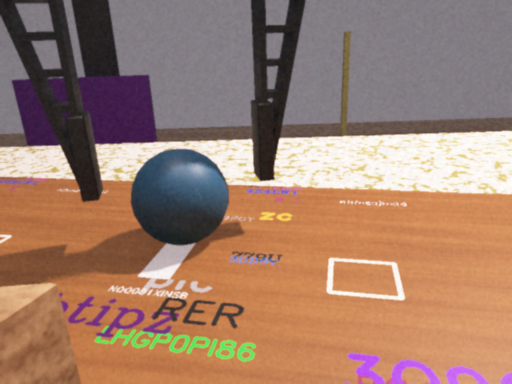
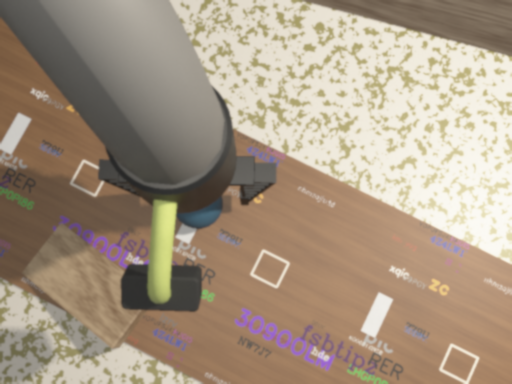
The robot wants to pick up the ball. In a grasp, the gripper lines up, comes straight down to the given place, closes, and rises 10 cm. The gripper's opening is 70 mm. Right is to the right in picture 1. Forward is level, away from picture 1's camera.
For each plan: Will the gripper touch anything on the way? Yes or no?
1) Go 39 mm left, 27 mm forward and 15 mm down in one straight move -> No
